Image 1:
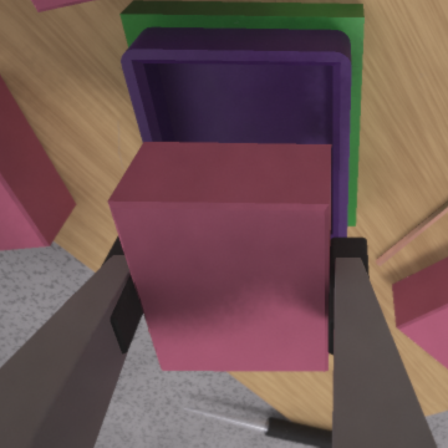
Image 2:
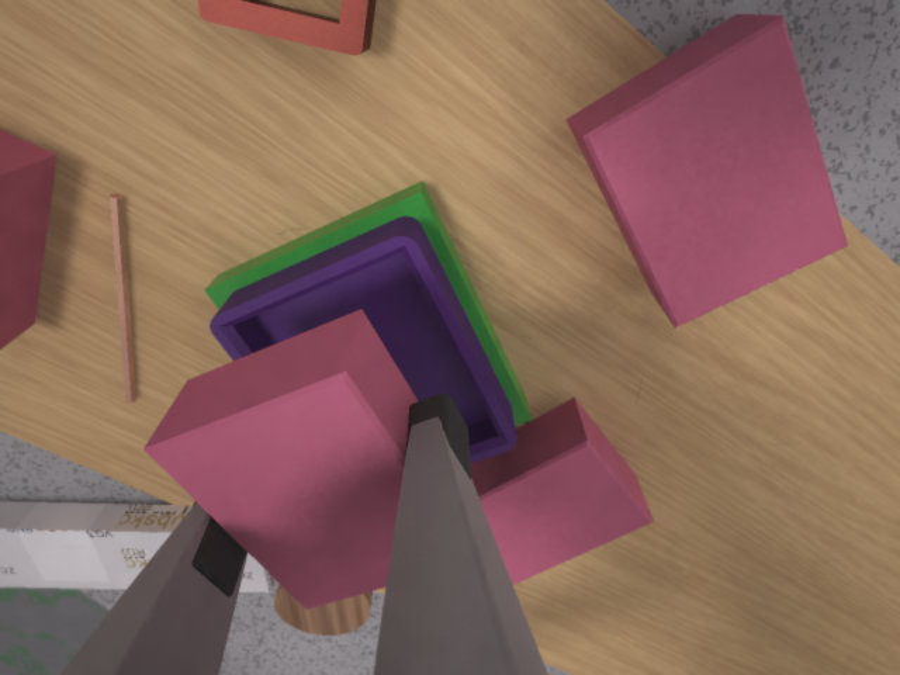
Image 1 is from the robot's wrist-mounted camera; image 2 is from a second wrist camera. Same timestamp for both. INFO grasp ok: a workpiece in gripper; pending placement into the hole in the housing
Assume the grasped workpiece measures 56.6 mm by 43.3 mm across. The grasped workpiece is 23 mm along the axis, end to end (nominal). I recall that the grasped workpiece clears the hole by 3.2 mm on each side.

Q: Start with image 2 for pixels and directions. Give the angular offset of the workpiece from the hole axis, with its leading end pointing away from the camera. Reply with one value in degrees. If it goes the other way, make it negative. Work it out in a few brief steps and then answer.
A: If it were straight, the workpiece would be seen about 42° from end-on
It's seen about 43° from end-on
Its back end leans 43 - 42 = 1° away from the camera, so its leading end points toward the camera
Answer: -1
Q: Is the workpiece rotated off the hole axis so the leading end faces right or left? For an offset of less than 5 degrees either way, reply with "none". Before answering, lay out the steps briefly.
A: Leading end at (339, 434)
20 mm back along its center line: (324, 501)
If it were straight, that would be at (322, 498)
The difference has a component of 2.5 px right
At about 4.91 px/mm, that's 2.5 / 4.91 = 0.5 mm
Its back end leans asin(0.5 / 20) = 1° that way, so its leading end points left
Answer: none
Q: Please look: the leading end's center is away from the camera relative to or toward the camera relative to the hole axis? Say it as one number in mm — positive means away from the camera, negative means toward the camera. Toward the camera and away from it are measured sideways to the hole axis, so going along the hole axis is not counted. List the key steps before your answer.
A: Image 2: leading end at (339, 434), hole at (372, 388)
Image 1: leading end at (249, 230), hole at (249, 163)
Let g be the gap along the axis, d the offset away from image 2's camera, and s the offset to the right in image 2
s ≈ -5.3 mm
In image 2 it looks 12.2 mm out along the axis: 0.6 g + 0.8 d + 0.02 s = 12.2
In image 1 it looks 17.1 mm out along the axis: 0.63 g - 0.71 d - 0.31 s = 17.1
Solving: g = 22.7 mm, d = -1.6 mm
Answer: -1.6
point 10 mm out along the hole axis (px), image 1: (243, 185)
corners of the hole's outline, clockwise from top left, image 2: (229, 329), (401, 255), (499, 440), (350, 490)
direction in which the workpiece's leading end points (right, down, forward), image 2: [-0.01, -0.54, 0.84]
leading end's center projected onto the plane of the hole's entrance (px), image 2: (354, 379)
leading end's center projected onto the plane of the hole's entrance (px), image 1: (260, 176)
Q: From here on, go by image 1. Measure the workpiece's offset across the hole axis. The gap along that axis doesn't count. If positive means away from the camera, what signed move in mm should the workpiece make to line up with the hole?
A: -3.7 mm
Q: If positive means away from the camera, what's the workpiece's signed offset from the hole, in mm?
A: +3.7 mm
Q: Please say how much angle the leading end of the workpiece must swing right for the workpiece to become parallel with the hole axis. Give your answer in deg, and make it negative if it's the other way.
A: -1
